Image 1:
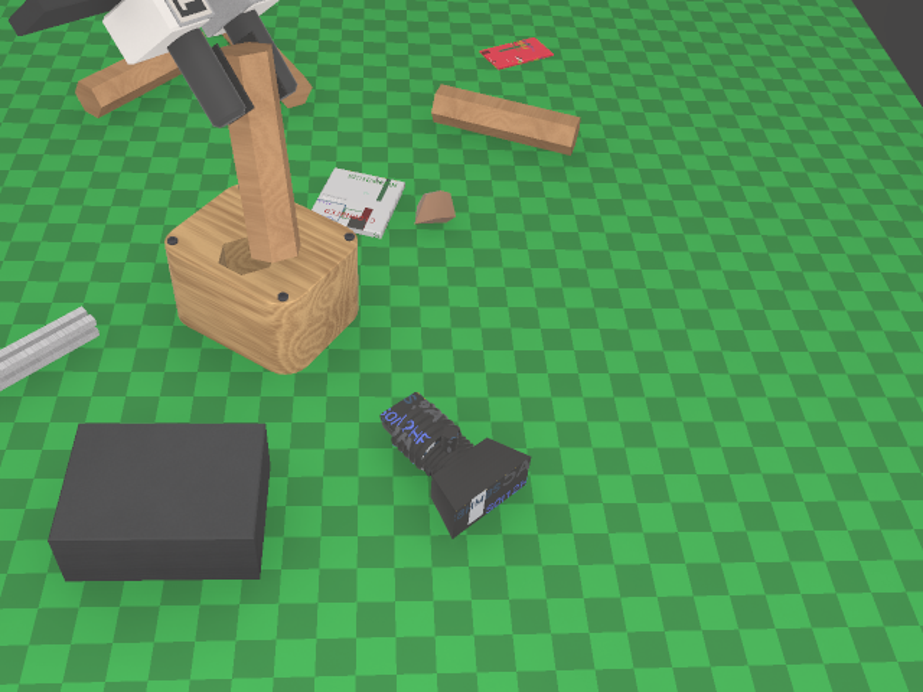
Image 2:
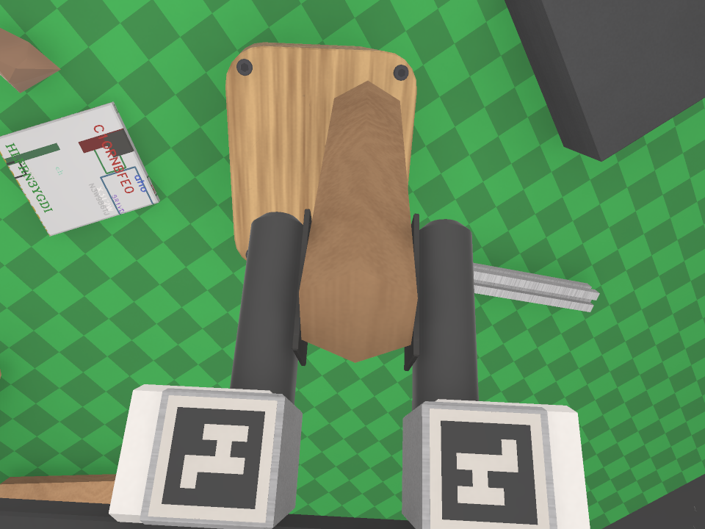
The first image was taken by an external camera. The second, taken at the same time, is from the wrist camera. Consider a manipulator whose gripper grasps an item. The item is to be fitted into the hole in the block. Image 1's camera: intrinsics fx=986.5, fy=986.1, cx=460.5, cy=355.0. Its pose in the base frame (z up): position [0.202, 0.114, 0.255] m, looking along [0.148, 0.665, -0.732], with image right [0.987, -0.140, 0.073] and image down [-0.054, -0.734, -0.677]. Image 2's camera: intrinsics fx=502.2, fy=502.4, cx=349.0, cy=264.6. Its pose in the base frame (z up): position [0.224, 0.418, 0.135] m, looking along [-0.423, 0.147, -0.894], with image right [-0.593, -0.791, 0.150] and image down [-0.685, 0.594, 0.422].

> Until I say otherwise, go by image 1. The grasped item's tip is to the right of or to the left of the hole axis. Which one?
Right

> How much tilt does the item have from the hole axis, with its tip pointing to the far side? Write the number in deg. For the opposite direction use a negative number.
-17.5

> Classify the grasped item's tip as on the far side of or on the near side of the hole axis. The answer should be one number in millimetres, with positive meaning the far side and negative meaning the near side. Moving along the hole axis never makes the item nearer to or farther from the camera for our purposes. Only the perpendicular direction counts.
-11

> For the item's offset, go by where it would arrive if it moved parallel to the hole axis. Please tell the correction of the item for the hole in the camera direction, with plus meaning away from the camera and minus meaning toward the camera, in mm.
+11 mm

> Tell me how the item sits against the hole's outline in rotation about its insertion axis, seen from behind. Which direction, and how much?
Counterclockwise, 1.9 degrees

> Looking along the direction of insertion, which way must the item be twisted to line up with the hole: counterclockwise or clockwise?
clockwise

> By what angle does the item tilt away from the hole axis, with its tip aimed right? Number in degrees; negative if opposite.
+3.5

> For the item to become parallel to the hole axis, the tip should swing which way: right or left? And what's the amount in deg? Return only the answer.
Left, 3.5°
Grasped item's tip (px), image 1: (276, 251)
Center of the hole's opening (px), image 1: (246, 255)
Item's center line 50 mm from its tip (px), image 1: (256, 126)
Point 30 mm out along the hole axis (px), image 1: (239, 195)
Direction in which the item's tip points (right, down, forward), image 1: [0.05, 0.86, 0.51]
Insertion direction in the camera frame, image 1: [-0.07, 0.68, 0.73]
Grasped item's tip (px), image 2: (366, 117)
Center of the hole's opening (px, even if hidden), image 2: (358, 165)
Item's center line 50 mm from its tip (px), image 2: (361, 219)
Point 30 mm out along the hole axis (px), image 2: (377, 194)
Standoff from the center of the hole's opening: 10 mm
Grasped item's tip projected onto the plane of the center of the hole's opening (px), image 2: (360, 112)
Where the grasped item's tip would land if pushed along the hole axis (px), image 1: (277, 270)

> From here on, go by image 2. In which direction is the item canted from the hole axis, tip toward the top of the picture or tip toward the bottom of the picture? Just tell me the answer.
Up

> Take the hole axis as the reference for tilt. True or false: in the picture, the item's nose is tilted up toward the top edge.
True

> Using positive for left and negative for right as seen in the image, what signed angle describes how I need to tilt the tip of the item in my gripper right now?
10.9°

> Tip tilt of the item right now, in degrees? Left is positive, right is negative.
-10.9°
